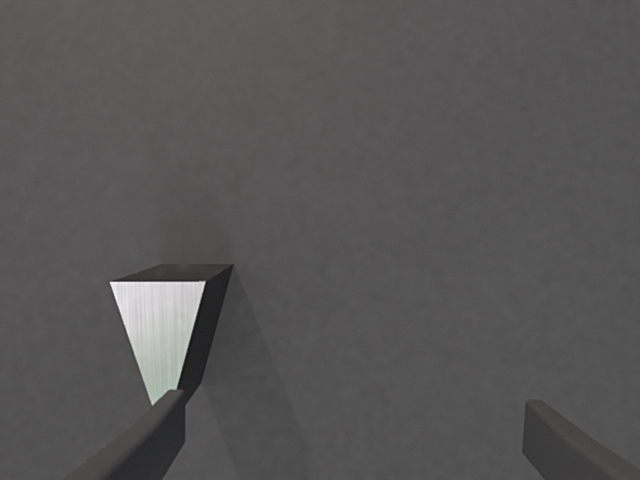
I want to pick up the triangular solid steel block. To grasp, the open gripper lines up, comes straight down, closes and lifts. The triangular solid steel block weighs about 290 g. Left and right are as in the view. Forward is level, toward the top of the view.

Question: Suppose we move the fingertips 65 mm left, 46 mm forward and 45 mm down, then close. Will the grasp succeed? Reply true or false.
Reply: false

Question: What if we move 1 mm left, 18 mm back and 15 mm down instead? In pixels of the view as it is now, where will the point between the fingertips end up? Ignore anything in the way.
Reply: [347, 451]

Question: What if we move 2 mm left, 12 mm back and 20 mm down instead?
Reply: [343, 424]

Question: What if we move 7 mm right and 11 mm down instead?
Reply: [374, 402]

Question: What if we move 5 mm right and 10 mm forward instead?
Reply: [370, 387]

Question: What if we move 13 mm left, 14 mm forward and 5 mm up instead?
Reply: [307, 380]

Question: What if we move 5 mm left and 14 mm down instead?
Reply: [333, 398]

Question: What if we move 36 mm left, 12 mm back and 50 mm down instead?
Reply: [256, 383]
